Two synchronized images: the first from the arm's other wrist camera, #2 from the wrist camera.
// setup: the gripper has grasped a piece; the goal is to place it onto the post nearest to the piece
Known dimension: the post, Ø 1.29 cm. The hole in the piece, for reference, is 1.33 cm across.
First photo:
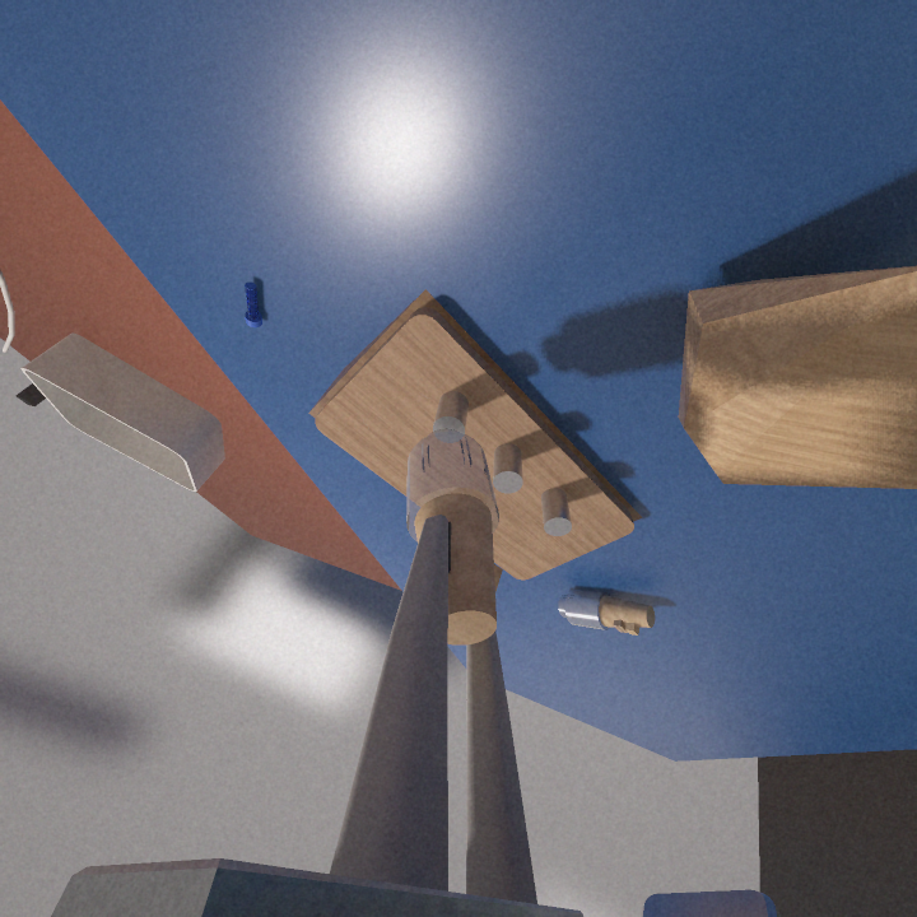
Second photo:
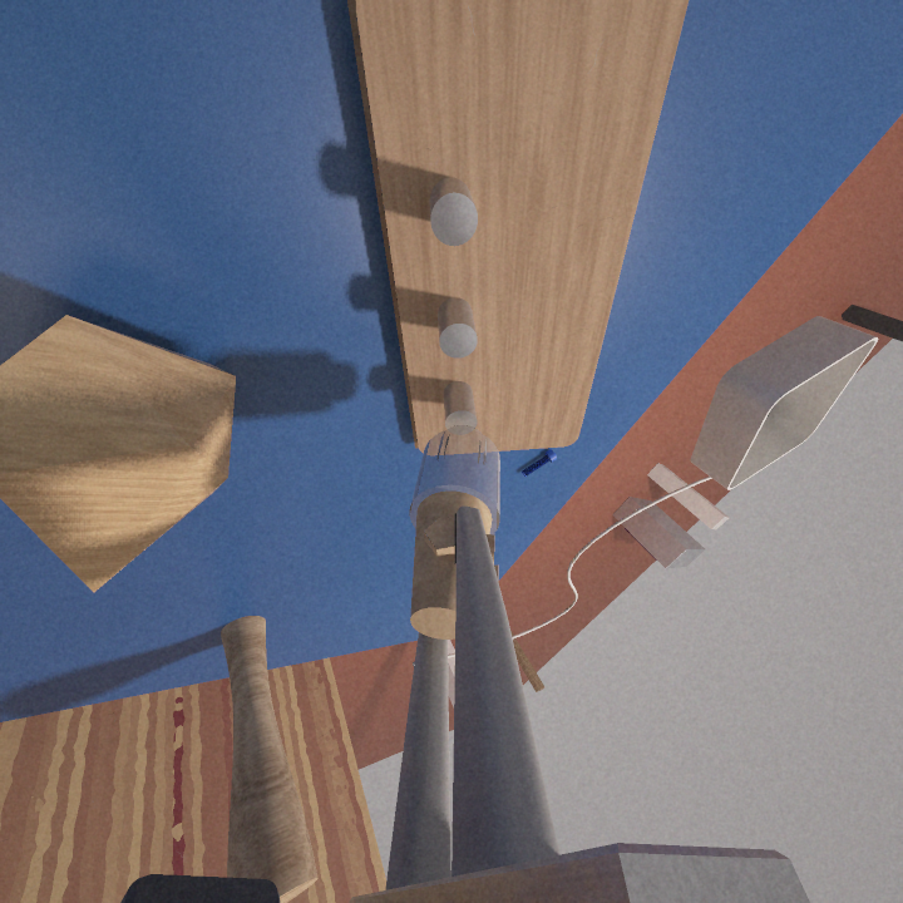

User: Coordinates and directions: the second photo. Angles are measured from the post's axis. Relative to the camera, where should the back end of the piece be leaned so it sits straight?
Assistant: Away from the camera
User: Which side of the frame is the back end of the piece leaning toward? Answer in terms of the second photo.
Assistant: Left
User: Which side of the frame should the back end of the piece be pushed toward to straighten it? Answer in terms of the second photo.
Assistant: Right
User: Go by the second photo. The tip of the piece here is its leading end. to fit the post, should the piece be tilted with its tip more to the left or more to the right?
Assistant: left
